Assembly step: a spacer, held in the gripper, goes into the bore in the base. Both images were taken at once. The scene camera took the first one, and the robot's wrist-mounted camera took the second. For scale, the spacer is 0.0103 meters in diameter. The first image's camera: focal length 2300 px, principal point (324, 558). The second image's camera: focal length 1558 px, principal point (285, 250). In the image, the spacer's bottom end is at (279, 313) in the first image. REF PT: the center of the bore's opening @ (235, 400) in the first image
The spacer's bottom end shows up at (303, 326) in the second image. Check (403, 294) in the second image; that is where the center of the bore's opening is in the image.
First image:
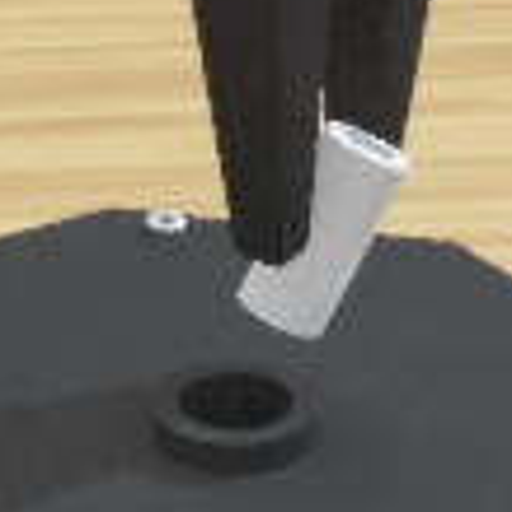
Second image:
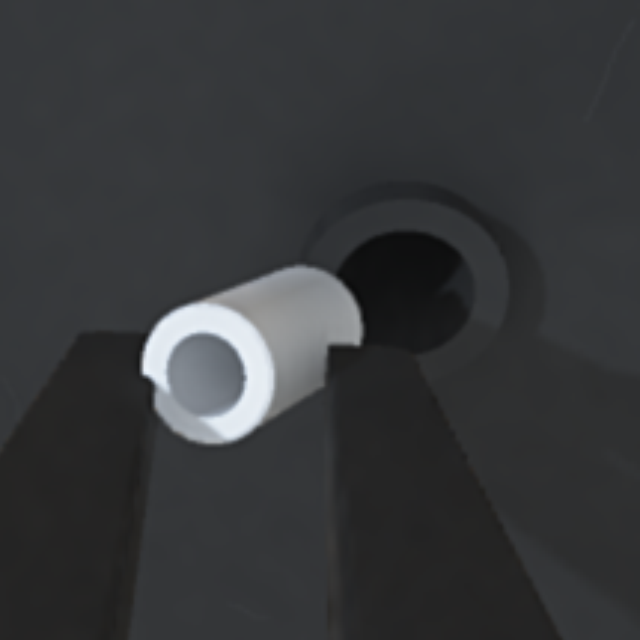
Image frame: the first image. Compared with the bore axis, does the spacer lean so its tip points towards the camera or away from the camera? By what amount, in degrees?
9 degrees towards
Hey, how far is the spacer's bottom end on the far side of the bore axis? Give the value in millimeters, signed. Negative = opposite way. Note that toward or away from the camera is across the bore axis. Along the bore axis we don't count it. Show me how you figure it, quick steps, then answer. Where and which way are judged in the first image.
The first image: tip at (279, 313), bore at (235, 400)
The second image: tip at (303, 326), bore at (403, 294)
Let g be the gap along the axis, d the offset away from the first image's camera, and s the offset to the right in the first image
s ≈ 4.8 mm
In the first image it looks 9.7 mm out along the axis: 0.87 g + 0.5 d - 0.01 s = 9.7
In the second image it looks -8.8 mm across the axis (right is positive): -0.94 d - 0.34 s = -8.8
Solving: g = 6.8 mm, d = 7.6 mm
So: 7.6
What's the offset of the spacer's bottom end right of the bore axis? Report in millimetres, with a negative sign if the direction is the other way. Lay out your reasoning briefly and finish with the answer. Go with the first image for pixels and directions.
Tip at (279, 313), bore at (235, 400)
Gap along the axis ≈ 6.9 mm
Pushed straight in, it lands at (278, 367)
Its miss has a component of 42.8 px right
Scale that way ≈ 9.0 px/mm
Offset = 42.8 / 9.0 = 4.8 mm
So: 4.8
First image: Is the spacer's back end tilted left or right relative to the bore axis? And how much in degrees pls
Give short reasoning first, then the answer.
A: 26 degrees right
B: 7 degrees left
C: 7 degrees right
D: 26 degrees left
Tip at (279, 313)
20 mm back along its center line: (362, 157)
If it were straight, that would be at (281, 147)
The difference has a component of 81.9 px right
At about 9.36 px/mm, that's 81.9 / 9.36 = 8.8 mm
Its back end leans asin(8.8 / 20) = 26° that way, so its tip points left
So: A
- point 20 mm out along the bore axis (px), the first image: (235, 237)
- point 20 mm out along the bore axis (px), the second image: (419, 417)
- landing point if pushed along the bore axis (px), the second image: (303, 288)
